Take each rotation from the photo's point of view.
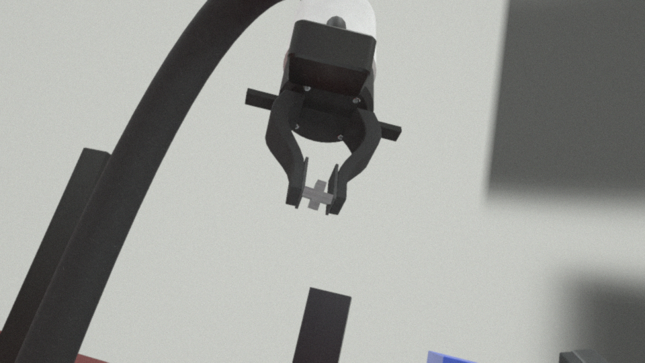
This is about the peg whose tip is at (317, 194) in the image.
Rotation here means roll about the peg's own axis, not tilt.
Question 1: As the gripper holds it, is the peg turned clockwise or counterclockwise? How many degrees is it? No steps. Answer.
Clockwise, 5.9 degrees
